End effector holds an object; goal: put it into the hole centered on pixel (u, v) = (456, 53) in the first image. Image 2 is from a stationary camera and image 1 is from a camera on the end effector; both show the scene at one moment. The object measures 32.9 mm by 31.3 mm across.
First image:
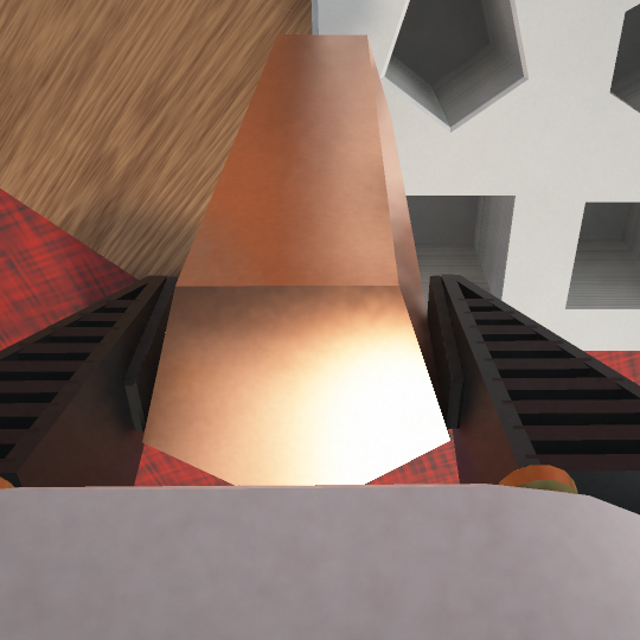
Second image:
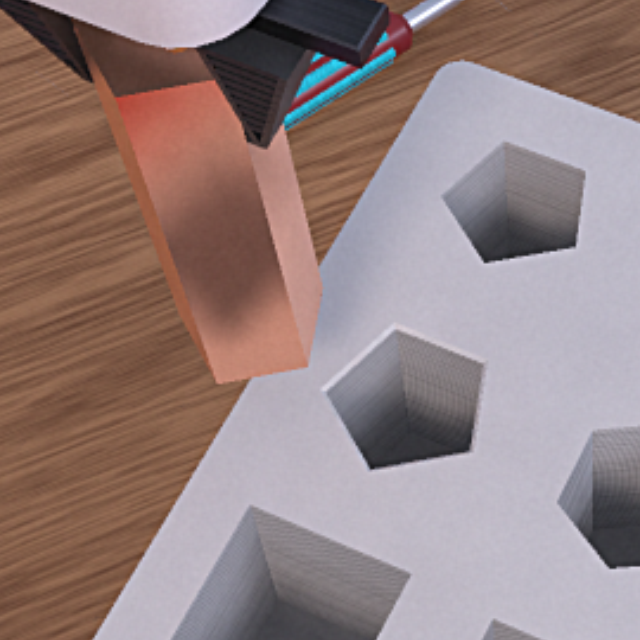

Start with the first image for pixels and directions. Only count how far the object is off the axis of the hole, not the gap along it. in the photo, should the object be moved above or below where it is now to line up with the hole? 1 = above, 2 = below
1
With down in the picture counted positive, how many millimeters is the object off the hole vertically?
6.2 mm
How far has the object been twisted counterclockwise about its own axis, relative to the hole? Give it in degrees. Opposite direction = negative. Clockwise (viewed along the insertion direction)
0
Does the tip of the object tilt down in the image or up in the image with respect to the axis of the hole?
Up
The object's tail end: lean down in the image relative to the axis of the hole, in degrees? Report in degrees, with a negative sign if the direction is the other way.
2
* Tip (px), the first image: (323, 97)
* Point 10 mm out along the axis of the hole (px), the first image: (462, 60)
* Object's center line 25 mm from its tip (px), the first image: (320, 131)
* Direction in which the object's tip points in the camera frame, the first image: [-0.01, -0.56, 0.83]
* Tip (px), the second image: (254, 321)
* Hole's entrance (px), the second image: (408, 398)
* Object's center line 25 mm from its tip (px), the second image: (237, 265)
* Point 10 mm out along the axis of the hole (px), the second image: (405, 377)
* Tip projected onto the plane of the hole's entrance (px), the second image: (266, 367)
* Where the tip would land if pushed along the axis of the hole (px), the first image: (326, 78)
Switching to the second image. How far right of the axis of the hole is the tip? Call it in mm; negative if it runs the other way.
-30.9
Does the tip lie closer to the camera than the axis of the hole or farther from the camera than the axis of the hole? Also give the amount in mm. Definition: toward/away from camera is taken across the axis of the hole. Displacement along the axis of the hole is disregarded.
15.7 mm farther
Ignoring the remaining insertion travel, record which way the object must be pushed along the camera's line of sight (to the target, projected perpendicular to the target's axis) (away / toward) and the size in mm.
Toward, 15.7 mm
